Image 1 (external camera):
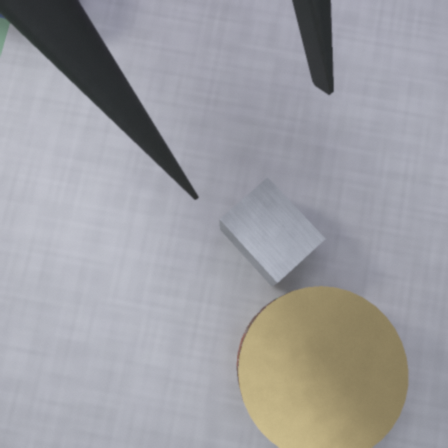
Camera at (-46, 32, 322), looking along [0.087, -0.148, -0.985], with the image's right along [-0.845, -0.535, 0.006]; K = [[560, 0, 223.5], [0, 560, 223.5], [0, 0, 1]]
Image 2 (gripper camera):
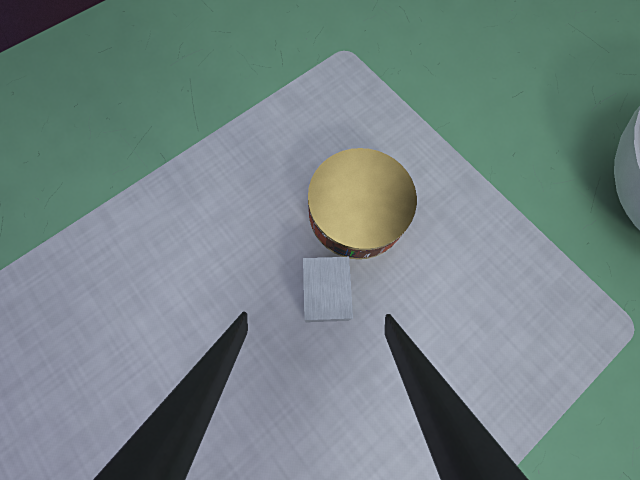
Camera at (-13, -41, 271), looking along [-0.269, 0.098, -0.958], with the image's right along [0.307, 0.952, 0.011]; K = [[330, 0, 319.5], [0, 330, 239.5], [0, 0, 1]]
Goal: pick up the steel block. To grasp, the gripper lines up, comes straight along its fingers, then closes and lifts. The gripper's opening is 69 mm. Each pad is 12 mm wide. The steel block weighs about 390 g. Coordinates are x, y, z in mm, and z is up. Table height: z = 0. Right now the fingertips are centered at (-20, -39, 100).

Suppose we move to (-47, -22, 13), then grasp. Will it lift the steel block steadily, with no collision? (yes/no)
yes

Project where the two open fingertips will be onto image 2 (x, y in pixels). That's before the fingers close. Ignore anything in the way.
(281, 285) and (369, 287)
